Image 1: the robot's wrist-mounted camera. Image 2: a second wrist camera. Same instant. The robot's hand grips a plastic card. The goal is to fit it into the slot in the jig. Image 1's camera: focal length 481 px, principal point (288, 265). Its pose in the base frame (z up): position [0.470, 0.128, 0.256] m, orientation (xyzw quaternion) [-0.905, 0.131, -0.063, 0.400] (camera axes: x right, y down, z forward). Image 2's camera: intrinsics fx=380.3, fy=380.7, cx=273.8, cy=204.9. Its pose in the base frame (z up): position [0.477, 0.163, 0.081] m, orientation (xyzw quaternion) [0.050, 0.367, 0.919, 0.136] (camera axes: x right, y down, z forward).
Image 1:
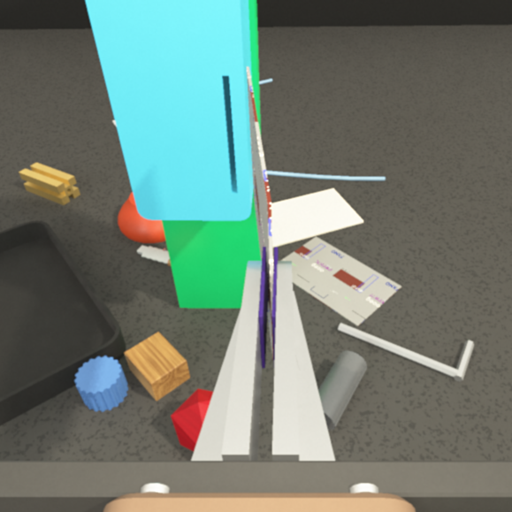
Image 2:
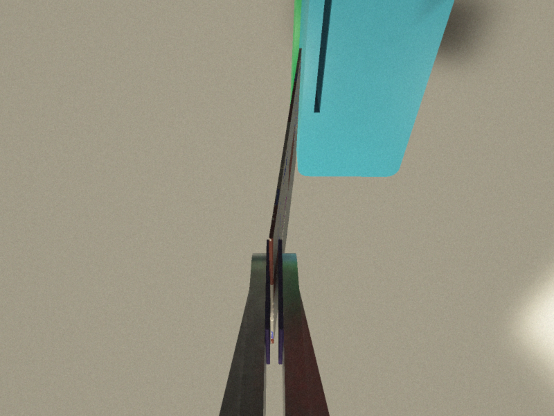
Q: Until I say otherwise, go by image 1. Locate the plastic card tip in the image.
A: (251, 138)
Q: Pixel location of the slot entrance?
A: (230, 139)
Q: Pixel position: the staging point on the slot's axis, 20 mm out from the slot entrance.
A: (226, 163)
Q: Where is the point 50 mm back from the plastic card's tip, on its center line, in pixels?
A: (261, 212)
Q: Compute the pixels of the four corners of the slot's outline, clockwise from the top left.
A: (221, 75), (229, 75), (237, 193), (231, 193)
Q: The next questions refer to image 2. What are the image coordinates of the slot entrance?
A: (322, 56)
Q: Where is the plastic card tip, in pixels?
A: (297, 112)
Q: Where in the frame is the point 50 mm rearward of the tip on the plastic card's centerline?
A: (285, 200)
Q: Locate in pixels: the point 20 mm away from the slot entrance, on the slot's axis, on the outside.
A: (327, 79)
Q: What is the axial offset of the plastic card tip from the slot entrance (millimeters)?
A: 23 mm
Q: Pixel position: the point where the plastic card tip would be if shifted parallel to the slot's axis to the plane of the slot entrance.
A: (295, 83)
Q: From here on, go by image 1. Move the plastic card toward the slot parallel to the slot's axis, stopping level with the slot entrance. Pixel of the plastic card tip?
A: (254, 111)
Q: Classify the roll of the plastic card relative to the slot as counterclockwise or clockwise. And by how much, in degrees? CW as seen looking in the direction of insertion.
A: counterclockwise, 1°
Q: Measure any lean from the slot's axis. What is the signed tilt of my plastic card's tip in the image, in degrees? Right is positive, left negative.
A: -6°
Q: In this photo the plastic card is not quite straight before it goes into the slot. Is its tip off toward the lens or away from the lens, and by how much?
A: Away from the lens, 3°
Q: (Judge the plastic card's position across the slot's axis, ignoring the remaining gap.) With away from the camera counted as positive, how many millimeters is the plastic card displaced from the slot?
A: -15 mm
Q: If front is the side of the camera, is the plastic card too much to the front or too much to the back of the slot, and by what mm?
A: Too much to the front, 15 mm.
